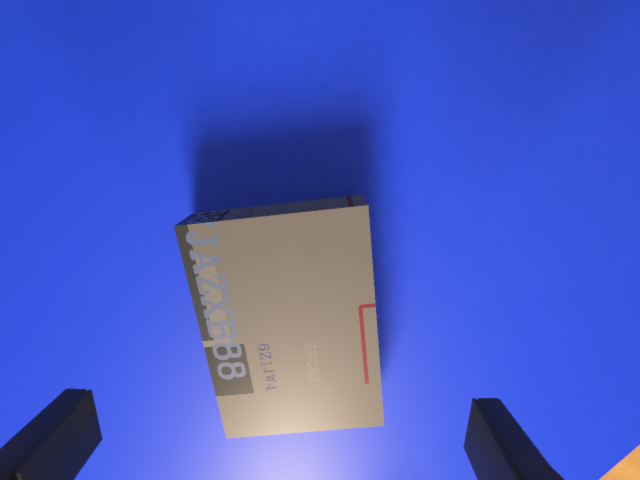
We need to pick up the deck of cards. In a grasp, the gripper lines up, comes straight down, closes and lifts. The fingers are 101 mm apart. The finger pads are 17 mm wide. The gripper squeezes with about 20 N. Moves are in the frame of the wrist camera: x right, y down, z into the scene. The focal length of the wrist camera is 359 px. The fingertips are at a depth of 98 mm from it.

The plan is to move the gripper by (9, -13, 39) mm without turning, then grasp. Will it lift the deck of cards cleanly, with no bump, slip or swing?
Yes

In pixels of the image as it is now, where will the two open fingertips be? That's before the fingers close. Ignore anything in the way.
(184, 330) and (449, 336)
